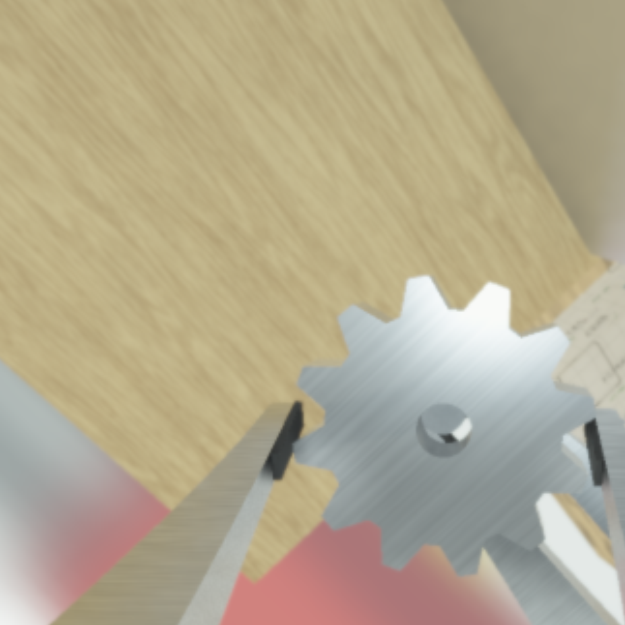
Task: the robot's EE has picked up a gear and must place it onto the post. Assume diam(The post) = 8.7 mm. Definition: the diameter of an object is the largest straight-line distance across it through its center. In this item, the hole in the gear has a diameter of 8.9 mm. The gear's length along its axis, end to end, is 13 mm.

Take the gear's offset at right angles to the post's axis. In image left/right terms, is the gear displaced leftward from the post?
No
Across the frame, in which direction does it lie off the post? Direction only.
right
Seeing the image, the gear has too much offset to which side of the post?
The right
